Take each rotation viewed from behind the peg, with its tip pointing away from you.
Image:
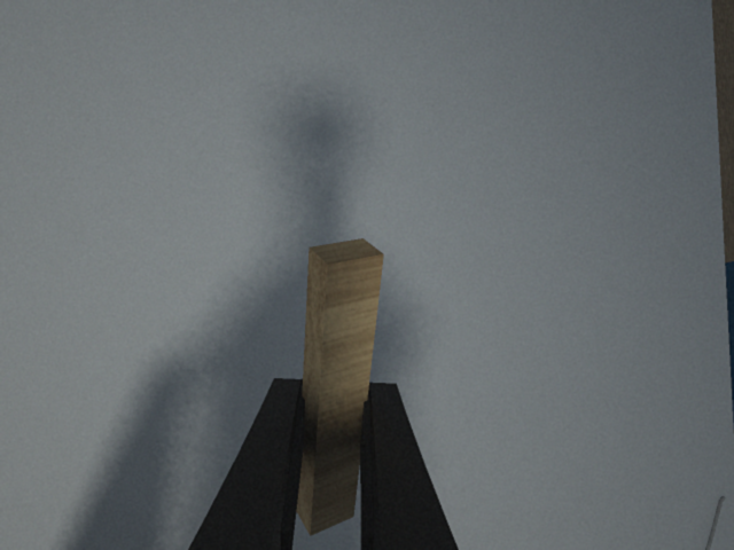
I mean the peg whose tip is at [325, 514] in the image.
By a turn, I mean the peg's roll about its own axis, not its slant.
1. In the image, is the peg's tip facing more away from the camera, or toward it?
away

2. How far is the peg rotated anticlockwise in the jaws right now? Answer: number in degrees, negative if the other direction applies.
30
